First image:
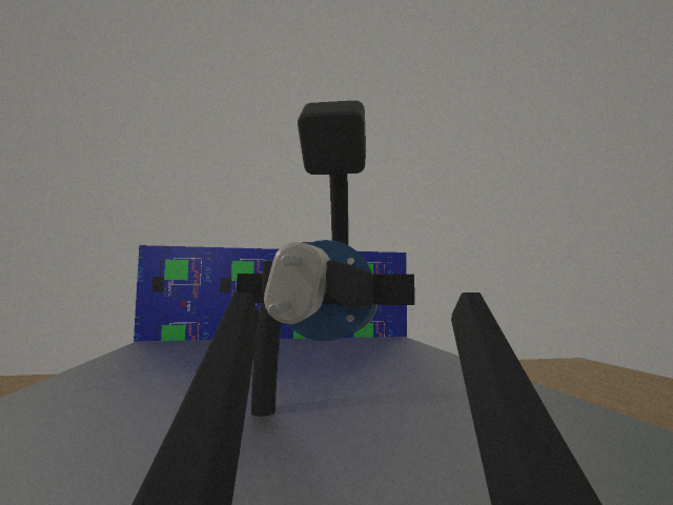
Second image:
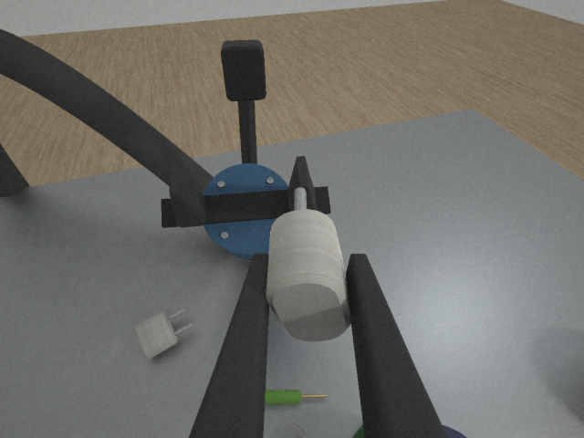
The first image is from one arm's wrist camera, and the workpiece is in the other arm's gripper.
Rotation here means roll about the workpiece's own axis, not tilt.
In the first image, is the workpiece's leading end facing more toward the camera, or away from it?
toward
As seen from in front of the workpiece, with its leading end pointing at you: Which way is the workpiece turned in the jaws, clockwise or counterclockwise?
clockwise
